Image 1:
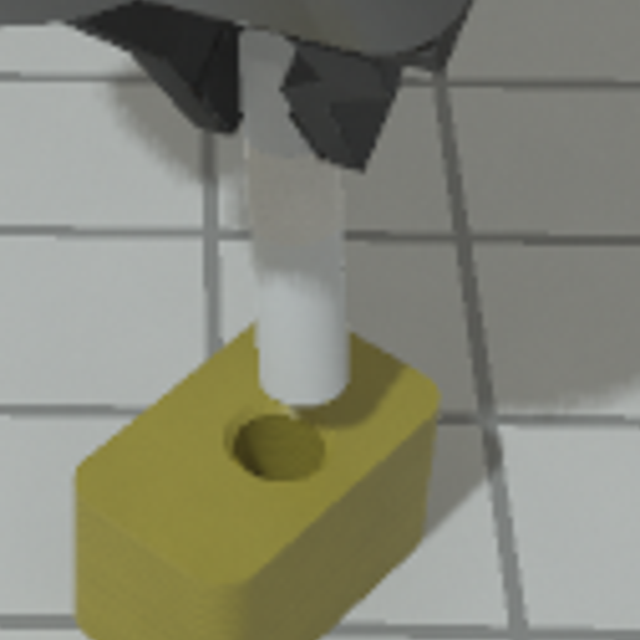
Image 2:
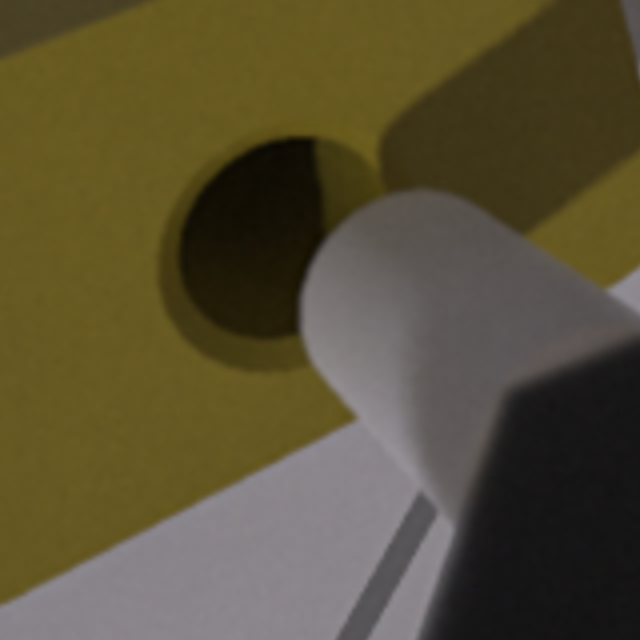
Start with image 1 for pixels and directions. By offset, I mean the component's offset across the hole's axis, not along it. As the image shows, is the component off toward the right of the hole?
Yes
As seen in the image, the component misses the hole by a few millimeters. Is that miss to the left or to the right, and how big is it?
To the right, 3.5 mm
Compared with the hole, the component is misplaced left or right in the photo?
Right
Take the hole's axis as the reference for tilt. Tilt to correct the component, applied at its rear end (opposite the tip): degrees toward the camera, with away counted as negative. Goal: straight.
5°
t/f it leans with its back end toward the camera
false
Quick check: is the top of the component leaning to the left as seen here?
Yes.
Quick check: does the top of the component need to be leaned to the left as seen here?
No.
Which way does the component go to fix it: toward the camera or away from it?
Toward the camera, 2.9 mm.
